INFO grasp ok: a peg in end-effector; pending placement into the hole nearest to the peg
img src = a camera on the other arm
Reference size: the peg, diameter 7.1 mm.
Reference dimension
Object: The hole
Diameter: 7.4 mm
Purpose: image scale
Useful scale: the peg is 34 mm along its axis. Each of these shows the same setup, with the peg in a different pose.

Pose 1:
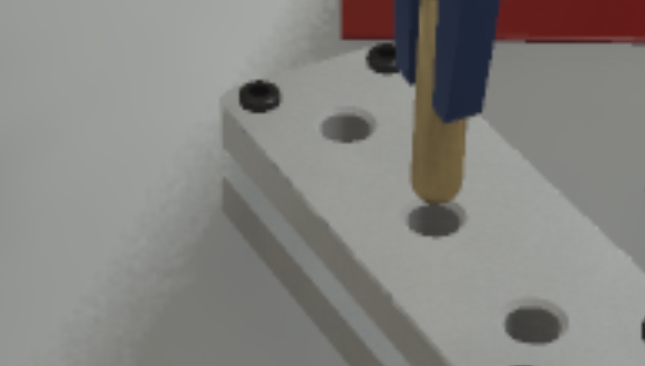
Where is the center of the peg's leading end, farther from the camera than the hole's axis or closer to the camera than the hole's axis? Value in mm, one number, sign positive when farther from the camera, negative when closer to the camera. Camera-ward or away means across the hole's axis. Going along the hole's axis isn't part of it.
0.1

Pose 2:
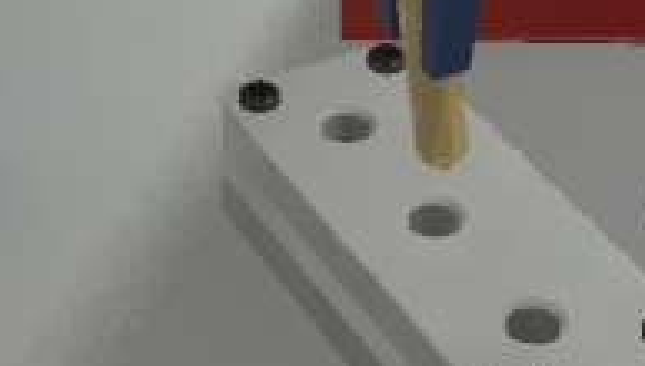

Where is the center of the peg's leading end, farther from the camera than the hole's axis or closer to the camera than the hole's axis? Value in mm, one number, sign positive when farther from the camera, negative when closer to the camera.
-1.7
